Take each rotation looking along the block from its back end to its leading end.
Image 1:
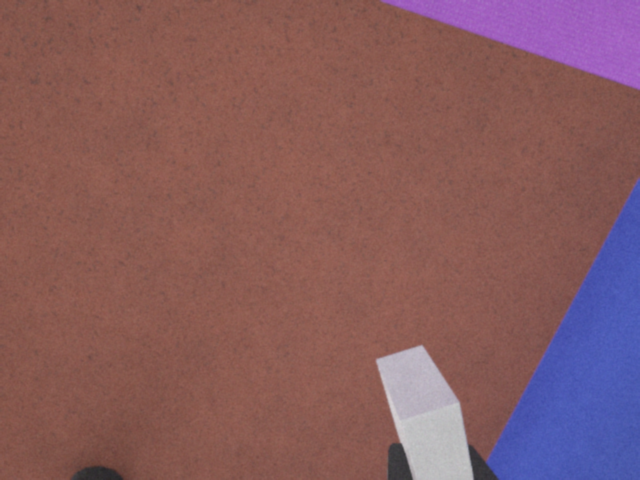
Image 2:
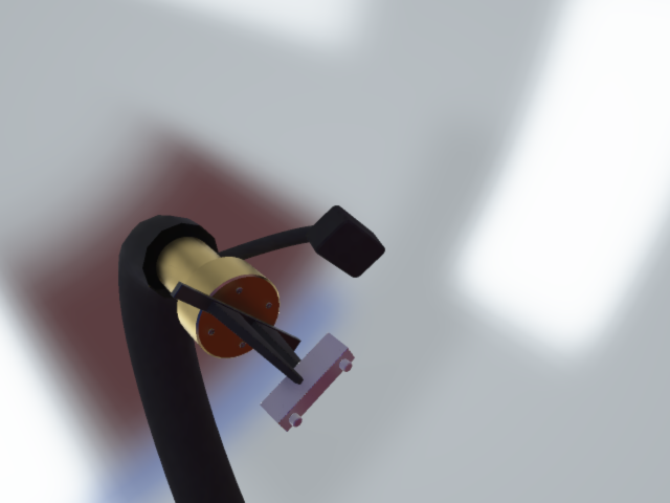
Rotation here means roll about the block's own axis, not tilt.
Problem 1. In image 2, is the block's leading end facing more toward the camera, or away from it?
Toward
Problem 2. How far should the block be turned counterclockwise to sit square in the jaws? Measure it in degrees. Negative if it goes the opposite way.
-17.0
